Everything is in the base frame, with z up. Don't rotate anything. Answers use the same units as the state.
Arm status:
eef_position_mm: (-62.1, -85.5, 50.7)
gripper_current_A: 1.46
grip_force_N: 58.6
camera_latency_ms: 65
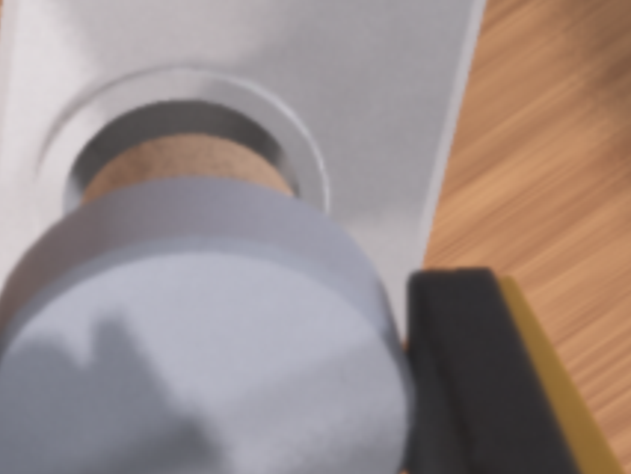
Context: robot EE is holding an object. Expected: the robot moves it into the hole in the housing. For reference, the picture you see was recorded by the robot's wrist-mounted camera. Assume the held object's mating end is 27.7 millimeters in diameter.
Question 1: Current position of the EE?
(-62.1, -85.5, 50.7)

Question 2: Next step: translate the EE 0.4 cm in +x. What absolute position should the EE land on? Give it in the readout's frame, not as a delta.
(-58.1, -85.5, 50.7)
